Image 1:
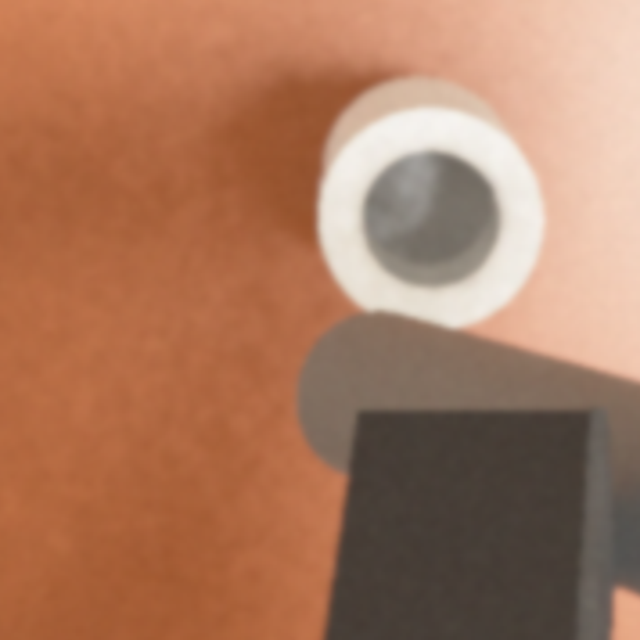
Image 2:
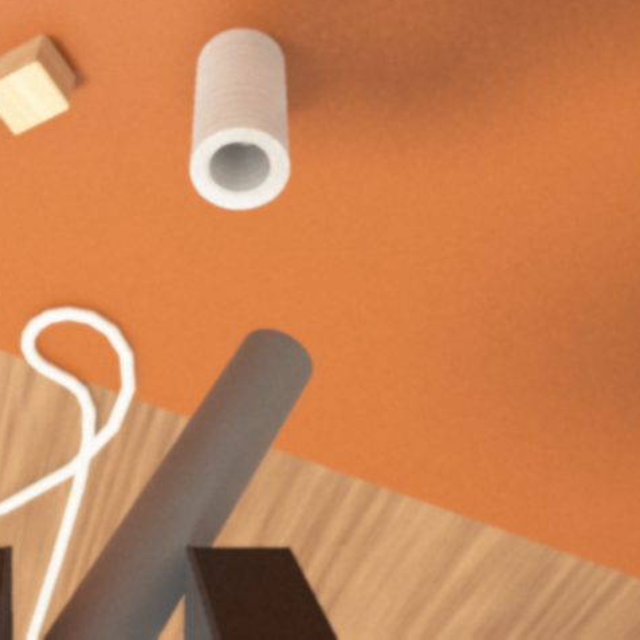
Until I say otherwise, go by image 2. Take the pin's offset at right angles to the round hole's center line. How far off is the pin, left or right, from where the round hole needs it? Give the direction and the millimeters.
5 mm right
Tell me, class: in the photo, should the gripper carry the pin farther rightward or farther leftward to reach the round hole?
It should carry it farther leftward.
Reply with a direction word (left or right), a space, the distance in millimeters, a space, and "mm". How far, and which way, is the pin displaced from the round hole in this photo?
right 5 mm
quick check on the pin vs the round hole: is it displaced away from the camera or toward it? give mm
toward the camera, 4 mm
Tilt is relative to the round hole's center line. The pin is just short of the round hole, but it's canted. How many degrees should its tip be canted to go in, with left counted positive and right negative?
+23°
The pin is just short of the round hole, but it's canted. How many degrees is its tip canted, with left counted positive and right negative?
-23°
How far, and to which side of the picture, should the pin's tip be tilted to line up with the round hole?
23° to the left
